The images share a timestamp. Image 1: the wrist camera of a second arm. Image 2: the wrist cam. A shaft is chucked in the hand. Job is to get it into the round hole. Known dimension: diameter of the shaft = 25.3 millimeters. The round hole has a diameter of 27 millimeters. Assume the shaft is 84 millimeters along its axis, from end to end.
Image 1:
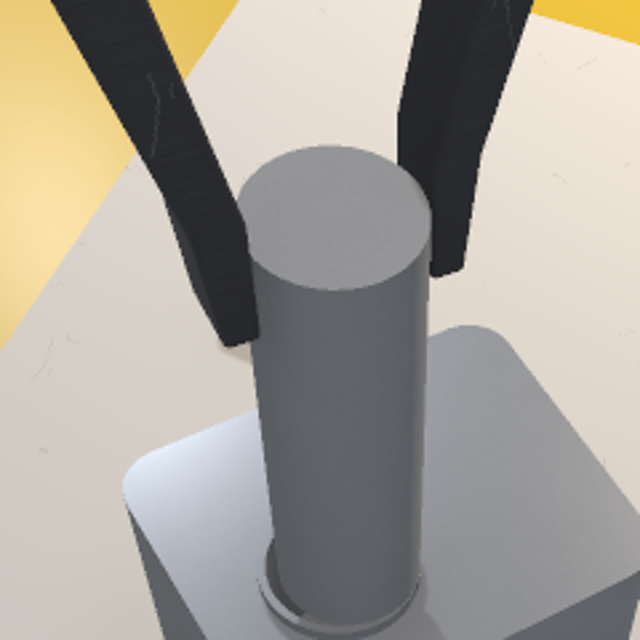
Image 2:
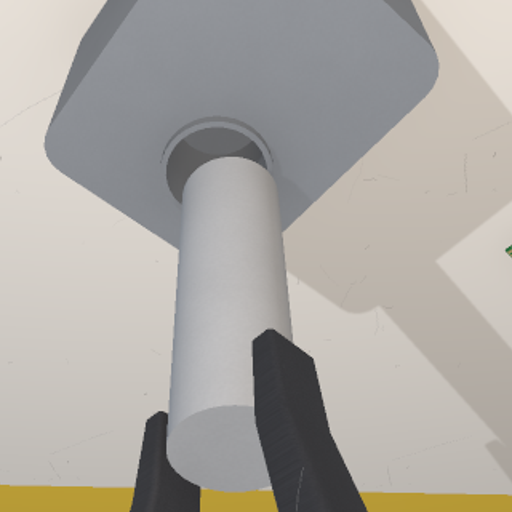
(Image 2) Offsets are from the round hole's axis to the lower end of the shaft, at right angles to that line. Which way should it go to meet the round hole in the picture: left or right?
Left
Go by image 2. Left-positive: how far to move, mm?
3.8 mm
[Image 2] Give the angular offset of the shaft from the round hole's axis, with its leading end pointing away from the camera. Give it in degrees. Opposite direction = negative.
0
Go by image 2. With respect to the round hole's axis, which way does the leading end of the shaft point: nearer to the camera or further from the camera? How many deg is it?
0°
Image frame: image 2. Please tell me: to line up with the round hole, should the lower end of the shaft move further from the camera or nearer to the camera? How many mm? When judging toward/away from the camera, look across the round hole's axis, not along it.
3.5 mm nearer
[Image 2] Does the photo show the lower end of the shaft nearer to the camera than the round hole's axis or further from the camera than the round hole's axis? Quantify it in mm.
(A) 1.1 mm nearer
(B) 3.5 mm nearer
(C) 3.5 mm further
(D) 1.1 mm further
C
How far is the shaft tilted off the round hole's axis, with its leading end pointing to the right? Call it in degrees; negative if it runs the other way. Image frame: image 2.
-1
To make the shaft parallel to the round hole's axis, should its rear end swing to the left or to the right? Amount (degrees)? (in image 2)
1° left
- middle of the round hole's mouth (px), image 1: (338, 563)
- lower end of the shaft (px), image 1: (349, 563)
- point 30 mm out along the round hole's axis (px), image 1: (331, 465)
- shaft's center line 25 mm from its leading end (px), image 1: (345, 482)
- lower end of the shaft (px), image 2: (230, 200)
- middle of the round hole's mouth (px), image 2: (216, 174)
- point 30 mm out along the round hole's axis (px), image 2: (214, 239)
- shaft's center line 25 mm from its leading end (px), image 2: (231, 257)
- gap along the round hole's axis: 7.0 mm
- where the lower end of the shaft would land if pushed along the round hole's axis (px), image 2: (230, 186)
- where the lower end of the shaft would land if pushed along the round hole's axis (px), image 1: (350, 584)
